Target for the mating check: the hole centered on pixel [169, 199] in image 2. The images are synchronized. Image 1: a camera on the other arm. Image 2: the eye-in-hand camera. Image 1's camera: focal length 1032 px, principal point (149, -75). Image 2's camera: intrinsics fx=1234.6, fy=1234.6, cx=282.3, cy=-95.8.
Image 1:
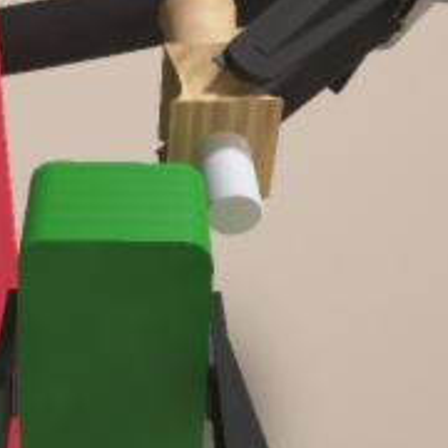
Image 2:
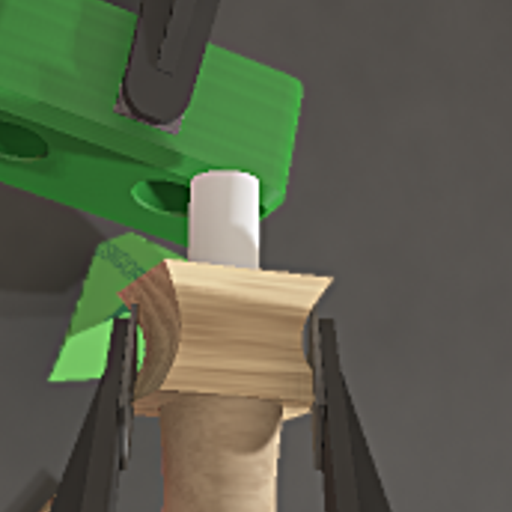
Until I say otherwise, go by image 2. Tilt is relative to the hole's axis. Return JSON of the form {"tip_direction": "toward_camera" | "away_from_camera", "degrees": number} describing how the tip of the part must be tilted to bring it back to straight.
{"tip_direction": "away_from_camera", "degrees": 7}
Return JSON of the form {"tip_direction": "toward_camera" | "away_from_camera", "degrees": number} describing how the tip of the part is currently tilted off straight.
{"tip_direction": "toward_camera", "degrees": 7}
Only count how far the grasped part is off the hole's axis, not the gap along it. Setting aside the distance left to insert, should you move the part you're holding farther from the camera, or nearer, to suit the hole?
Farther
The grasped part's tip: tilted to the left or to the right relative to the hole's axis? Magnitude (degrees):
11° left
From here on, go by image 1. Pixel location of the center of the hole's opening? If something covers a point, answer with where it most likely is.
(134, 237)
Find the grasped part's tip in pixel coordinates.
(233, 215)
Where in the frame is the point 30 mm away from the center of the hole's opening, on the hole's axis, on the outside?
(133, 143)
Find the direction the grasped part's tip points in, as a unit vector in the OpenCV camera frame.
[0.07, 0.53, -0.84]
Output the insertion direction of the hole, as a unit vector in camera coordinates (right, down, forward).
[0.02, 0.34, -0.94]
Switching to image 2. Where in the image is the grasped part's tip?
(224, 181)
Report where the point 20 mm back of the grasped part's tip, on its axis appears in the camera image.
(222, 318)
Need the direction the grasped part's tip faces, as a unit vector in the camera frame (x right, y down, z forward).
[-0.01, -0.86, 0.52]
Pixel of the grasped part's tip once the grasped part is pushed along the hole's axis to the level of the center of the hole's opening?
(228, 166)
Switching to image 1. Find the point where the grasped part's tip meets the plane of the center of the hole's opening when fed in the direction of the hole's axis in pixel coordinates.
(235, 224)
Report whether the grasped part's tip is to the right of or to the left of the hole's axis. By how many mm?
17 mm right
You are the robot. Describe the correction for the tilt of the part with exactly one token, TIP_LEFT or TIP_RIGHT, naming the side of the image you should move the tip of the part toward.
TIP_LEFT
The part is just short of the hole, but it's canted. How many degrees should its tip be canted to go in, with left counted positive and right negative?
+2°
